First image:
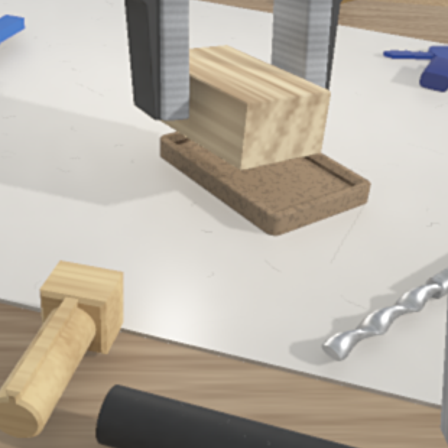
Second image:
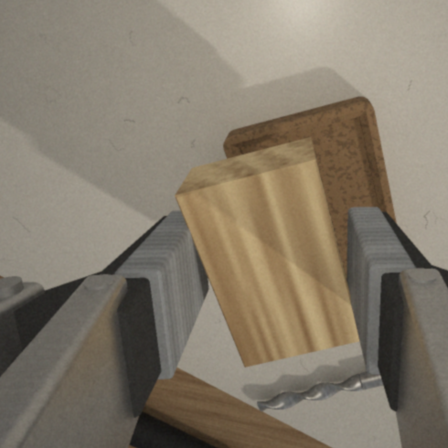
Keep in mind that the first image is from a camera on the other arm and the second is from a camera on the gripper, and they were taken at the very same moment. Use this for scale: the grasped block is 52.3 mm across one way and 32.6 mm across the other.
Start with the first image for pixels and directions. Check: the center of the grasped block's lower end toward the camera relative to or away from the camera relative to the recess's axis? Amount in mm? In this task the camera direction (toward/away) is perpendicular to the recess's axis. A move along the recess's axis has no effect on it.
toward, 6 mm
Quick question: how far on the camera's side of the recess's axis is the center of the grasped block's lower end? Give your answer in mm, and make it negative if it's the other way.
6
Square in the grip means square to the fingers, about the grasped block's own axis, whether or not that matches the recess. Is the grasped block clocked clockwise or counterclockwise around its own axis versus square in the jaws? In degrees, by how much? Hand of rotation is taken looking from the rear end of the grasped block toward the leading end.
counterclockwise, 13°
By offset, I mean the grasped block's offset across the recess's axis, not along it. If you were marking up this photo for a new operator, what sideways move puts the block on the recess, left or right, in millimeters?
Right, 12 mm
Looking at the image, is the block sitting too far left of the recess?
Yes
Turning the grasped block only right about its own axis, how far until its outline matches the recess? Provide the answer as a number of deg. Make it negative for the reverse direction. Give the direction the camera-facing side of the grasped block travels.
1
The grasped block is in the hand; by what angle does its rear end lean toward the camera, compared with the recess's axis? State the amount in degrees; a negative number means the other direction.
-4
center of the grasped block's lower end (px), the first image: (230, 132)
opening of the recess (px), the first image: (263, 158)
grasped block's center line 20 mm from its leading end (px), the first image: (236, 71)
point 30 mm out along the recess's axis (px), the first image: (272, 74)
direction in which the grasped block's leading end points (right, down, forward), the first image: [-0.11, 0.85, 0.51]
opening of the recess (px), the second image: (321, 217)
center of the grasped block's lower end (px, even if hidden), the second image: (277, 236)
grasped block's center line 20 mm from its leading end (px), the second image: (276, 275)
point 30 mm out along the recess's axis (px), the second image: (326, 275)
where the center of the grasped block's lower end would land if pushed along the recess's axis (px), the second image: (279, 217)
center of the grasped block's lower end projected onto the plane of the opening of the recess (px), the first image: (227, 163)
